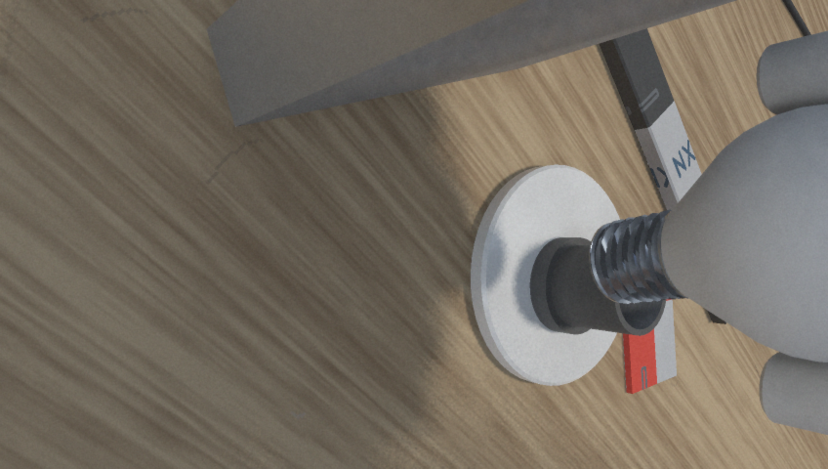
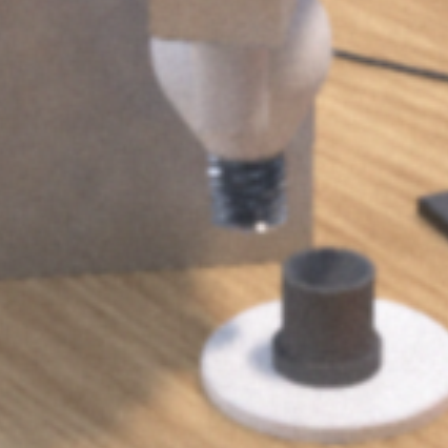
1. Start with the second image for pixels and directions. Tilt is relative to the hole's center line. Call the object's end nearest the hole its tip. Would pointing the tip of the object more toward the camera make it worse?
Yes
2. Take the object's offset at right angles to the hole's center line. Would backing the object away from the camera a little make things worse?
Yes
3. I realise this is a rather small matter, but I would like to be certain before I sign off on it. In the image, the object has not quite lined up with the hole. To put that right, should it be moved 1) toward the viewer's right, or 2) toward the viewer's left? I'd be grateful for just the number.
1
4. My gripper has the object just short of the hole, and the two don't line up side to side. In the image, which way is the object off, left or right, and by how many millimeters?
Left, 17.1 mm
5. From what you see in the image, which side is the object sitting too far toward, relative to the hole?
The left
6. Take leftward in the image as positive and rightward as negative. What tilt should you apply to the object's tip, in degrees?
2°
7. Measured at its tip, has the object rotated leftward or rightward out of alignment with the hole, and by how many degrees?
Rightward, 2°
